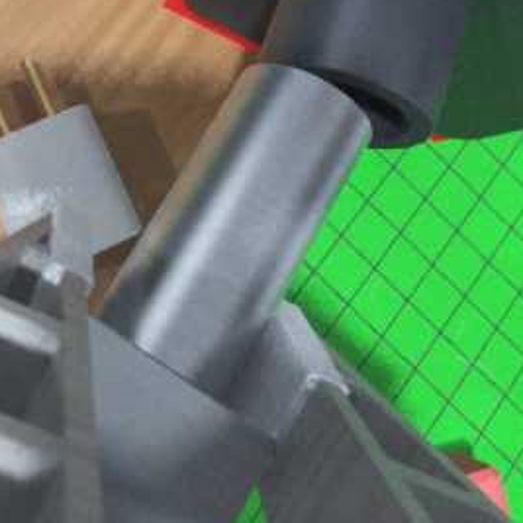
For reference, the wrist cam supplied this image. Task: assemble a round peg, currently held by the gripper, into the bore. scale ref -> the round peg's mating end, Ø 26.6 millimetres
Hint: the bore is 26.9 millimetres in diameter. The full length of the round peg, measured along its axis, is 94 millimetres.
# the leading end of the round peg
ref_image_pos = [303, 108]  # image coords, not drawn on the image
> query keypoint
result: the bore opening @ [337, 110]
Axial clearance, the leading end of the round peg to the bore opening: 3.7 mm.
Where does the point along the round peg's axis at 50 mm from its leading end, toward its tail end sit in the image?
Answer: [170, 335]
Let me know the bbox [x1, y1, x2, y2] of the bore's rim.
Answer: [270, 77, 409, 141]
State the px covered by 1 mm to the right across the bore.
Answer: 5.3
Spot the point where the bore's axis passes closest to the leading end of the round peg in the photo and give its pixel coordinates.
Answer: [331, 127]
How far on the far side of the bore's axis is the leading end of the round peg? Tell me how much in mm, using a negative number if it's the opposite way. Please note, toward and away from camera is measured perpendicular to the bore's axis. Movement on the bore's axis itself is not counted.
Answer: -6
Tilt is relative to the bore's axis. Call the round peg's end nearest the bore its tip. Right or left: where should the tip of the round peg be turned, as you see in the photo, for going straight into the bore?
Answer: left
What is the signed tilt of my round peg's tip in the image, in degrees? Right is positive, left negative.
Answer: 10°
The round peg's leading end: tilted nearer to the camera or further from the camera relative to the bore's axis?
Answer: Further
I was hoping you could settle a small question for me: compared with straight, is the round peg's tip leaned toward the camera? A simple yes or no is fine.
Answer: No
